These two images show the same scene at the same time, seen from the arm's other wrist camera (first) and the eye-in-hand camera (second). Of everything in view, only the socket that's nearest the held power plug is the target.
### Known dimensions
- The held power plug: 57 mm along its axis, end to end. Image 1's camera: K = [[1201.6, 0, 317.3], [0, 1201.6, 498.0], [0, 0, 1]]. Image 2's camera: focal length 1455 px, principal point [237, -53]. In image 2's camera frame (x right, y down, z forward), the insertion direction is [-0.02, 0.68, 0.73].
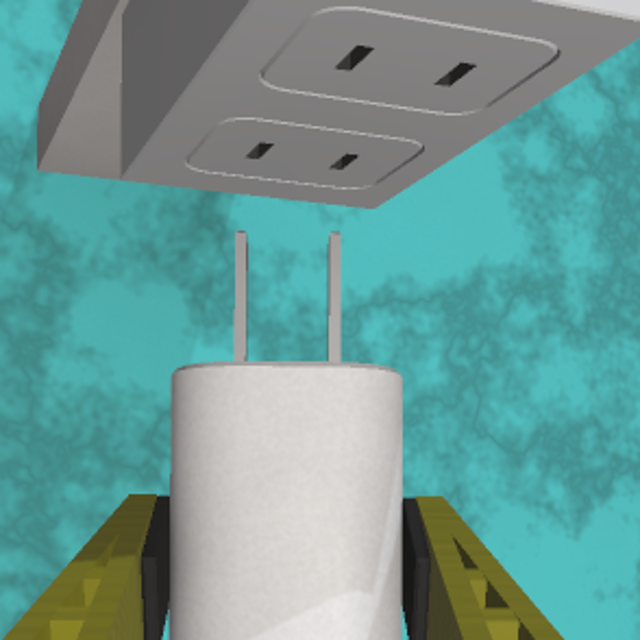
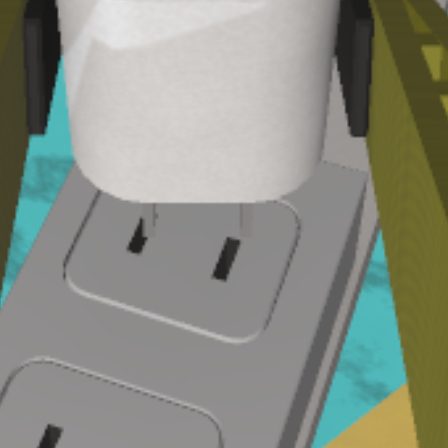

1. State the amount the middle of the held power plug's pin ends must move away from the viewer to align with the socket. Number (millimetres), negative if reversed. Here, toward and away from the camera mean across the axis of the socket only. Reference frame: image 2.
3.2
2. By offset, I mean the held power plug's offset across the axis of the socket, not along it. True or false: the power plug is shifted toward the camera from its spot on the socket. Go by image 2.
True
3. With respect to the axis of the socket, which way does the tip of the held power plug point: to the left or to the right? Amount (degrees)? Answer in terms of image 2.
0°
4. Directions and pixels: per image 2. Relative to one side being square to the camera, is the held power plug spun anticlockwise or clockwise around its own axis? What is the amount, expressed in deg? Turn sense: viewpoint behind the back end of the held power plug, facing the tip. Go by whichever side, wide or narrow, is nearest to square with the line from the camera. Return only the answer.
0°
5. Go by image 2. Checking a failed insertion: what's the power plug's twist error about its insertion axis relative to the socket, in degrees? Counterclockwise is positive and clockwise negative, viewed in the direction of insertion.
20°
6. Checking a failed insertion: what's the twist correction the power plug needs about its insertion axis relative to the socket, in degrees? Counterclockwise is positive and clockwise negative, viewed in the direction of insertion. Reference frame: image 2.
-20°
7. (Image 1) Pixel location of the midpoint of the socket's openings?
[302, 156]
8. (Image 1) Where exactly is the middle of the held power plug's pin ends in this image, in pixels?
[287, 236]
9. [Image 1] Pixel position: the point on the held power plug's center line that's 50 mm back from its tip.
[285, 601]
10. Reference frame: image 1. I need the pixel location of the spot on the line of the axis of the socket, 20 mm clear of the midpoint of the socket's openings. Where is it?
[301, 298]
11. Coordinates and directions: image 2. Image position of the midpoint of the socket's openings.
[184, 245]
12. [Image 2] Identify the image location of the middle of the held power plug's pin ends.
[197, 218]
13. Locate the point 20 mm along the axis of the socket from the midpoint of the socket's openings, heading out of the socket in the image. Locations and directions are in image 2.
[183, 164]
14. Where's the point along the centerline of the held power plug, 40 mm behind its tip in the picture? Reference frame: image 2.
[198, 27]
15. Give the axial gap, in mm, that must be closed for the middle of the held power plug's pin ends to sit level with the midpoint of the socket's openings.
12.1 mm
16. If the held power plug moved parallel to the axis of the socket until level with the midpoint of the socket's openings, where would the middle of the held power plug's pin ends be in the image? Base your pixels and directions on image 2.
[197, 265]
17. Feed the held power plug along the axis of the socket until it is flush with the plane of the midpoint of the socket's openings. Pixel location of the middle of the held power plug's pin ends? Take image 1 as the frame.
[288, 148]
